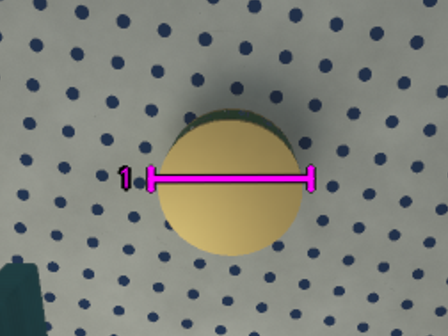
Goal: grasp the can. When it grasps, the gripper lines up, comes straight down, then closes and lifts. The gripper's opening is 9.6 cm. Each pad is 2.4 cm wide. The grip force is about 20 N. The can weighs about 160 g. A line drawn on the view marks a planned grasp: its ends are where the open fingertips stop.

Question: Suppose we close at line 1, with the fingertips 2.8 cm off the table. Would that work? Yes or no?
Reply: Yes
